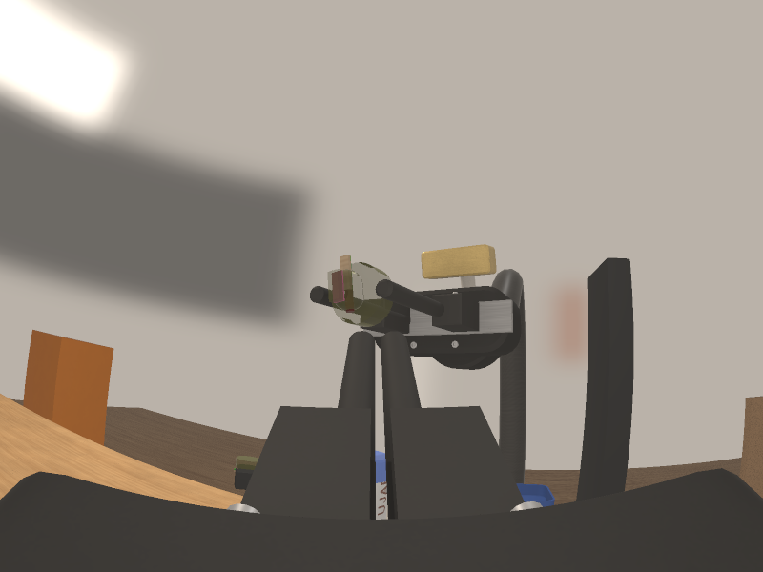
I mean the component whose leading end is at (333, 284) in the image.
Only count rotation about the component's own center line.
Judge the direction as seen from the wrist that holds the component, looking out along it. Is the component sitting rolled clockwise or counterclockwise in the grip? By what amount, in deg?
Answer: clockwise, 8.3°
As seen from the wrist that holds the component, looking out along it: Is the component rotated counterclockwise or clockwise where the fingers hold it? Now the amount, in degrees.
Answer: clockwise, 8.3°
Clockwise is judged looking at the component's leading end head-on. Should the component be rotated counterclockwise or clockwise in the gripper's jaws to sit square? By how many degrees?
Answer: clockwise, 8.3°
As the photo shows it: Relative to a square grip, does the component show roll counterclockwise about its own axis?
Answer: yes
